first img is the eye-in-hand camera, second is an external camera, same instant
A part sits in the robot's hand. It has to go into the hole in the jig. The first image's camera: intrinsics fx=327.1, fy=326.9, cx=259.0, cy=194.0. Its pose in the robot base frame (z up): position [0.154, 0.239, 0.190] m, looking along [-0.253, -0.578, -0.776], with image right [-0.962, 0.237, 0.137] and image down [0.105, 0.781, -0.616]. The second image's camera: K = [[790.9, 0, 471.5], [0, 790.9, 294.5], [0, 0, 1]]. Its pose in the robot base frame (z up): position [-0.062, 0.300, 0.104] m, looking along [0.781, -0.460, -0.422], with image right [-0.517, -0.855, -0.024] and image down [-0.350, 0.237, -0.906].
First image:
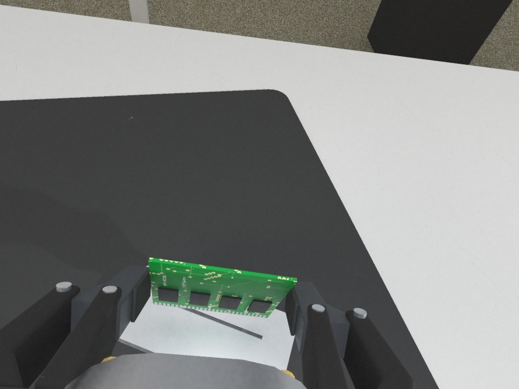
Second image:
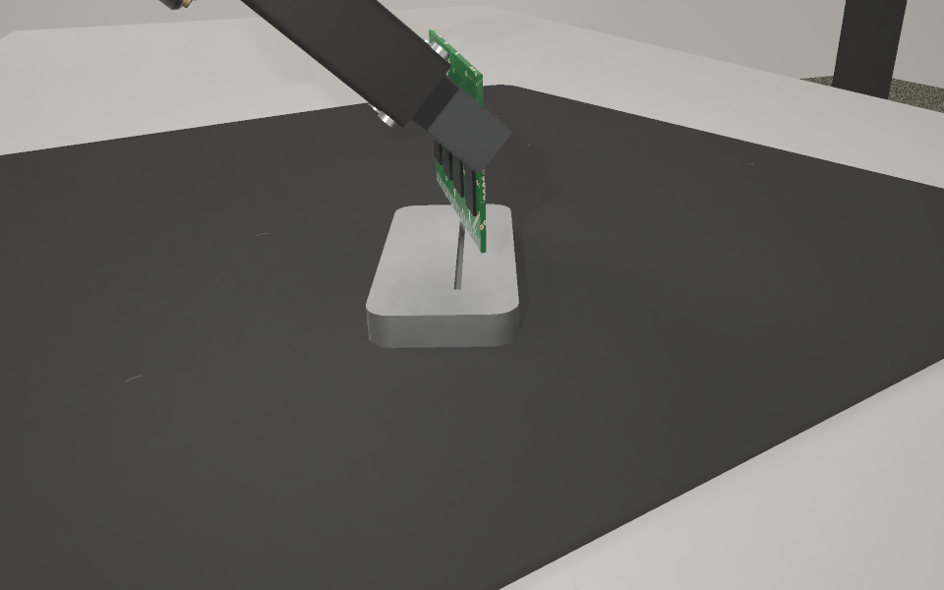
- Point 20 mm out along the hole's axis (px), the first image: (212, 304)
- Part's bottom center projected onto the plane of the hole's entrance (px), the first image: (211, 318)
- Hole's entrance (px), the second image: (460, 251)
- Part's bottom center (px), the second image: (459, 213)
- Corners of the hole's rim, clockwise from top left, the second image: (459, 221), (465, 221), (461, 288), (453, 289)
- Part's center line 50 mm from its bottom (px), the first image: (225, 269)
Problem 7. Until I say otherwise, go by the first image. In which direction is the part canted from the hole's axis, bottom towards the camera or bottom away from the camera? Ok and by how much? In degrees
Away, 2°
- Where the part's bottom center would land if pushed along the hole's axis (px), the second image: (460, 251)
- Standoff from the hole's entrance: 12.9 mm
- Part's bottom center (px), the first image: (211, 309)
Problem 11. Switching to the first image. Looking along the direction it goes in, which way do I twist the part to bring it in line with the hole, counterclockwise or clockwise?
Twist it 16° clockwise.
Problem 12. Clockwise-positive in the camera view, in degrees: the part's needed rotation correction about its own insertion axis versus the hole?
16°
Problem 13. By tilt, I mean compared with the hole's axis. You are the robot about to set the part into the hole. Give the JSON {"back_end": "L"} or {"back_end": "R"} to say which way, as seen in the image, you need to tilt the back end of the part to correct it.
{"back_end": "L"}
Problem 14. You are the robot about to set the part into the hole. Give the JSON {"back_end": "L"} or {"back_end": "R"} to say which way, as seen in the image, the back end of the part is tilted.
{"back_end": "R"}
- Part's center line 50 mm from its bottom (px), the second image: (452, 49)
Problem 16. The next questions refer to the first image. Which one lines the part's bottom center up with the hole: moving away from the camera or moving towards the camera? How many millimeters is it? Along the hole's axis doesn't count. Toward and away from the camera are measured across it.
0.0 mm
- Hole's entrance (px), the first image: (211, 318)
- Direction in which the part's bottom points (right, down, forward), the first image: [-0.22, 0.58, 0.78]
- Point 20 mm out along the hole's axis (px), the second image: (458, 191)
